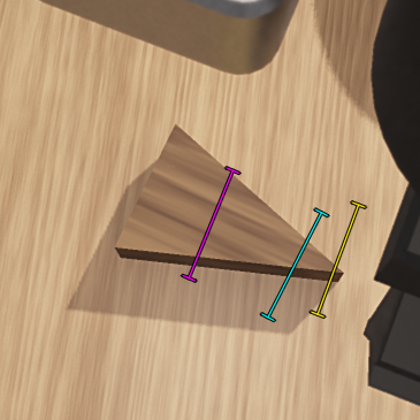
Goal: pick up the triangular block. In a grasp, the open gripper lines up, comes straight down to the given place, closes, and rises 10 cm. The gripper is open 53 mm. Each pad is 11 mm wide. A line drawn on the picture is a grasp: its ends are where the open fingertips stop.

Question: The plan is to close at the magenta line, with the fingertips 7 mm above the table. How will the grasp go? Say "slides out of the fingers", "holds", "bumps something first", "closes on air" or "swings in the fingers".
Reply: holds
